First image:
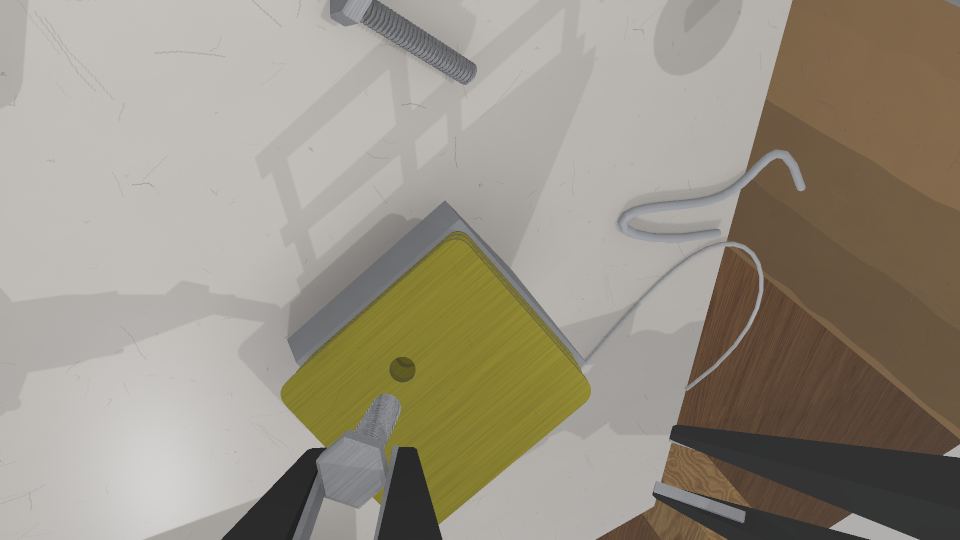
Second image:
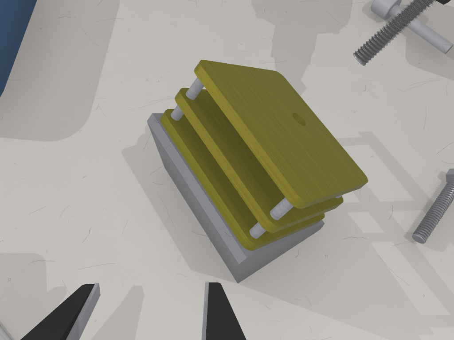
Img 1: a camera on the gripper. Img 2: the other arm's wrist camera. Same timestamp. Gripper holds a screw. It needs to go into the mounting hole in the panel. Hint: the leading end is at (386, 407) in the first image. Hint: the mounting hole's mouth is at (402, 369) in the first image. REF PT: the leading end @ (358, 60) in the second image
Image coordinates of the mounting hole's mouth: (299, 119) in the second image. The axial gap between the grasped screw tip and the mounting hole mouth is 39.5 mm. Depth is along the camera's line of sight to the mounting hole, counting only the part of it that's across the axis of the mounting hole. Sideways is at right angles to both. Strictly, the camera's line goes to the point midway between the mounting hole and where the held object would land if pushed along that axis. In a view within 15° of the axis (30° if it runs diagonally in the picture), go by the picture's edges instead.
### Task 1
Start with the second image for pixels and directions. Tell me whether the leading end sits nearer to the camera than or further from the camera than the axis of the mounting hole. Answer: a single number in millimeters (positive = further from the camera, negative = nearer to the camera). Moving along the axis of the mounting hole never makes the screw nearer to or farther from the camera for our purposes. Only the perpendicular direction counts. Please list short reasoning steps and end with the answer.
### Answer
The second image: leading end at (358, 60), mounting hole at (299, 119)
The first image: leading end at (386, 407), mounting hole at (402, 369)
Let g be the gap along the axis, d the offset away from the second image's camera, and s the offset to the right in the second image
s ≈ 0.8 mm
In the second image it looks 37.1 mm out along the axis: 0.93 g + 0.36 d = 37.1
In the first image it looks -0.4 mm across the axis (right is positive): -0.99 d + 0.13 s = -0.4
Solving: g = 39.7 mm, d = 0.5 mm
Final answer: 0.5
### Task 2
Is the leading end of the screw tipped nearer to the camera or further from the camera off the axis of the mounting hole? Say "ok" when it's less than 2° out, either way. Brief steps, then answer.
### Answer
If it were straight, the screw would be seen about 79° from end-on
It's seen about 82° from end-on
Its back end leans 82 - 79 = 3° further from the camera, so its leading end points nearer to the camera
Final answer: nearer
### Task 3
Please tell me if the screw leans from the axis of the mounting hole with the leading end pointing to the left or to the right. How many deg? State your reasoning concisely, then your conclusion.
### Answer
Leading end at (358, 60)
30 mm back along its center line: (415, 8)
If it were straight, that would be at (411, 4)
The difference has a component of 5.4 px to the right
At about 2.41 px/mm, that's 5.4 / 2.41 = 2.2 mm
Its back end leans asin(2.2 / 30) = 4° that way, so its leading end points to the left
Final answer: 4° left
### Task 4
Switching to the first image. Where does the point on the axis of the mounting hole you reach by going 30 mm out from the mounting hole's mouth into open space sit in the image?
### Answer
(391, 399)
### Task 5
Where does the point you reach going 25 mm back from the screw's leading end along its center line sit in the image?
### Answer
(371, 434)
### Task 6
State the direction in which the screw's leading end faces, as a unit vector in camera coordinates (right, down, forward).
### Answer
[0.00, -0.04, 1.00]
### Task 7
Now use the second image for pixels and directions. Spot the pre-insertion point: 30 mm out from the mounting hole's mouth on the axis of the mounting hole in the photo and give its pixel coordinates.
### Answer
(341, 74)
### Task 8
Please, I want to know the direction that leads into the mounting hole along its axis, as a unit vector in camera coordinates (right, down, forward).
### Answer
[-0.57, 0.62, 0.54]
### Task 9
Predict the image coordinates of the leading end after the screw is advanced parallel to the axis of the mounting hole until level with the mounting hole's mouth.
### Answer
(300, 120)
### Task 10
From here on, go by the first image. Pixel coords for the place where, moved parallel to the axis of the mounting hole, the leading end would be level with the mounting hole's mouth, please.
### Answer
(402, 366)
